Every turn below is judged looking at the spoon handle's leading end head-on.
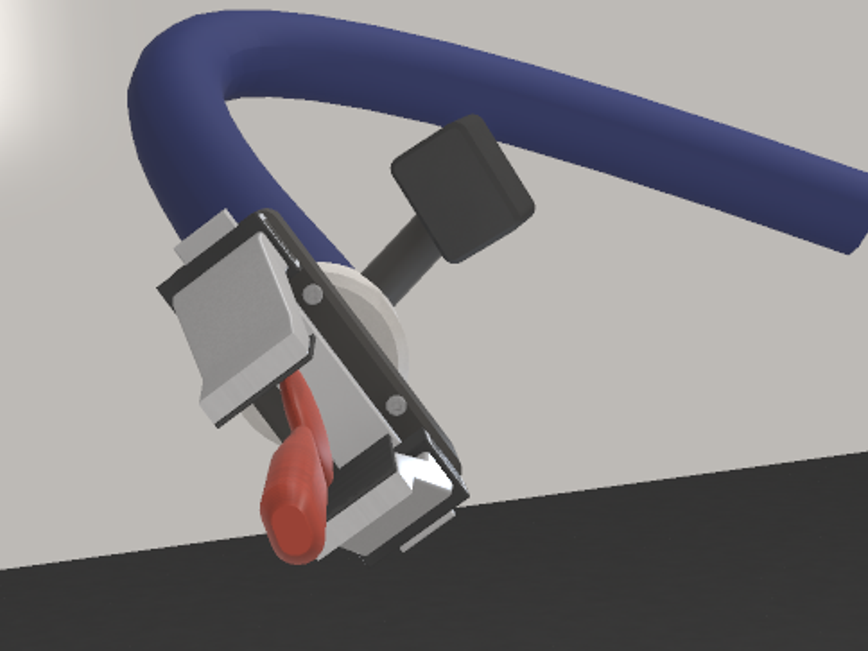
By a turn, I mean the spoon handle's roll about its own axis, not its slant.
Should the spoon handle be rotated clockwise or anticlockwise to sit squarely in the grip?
Anticlockwise
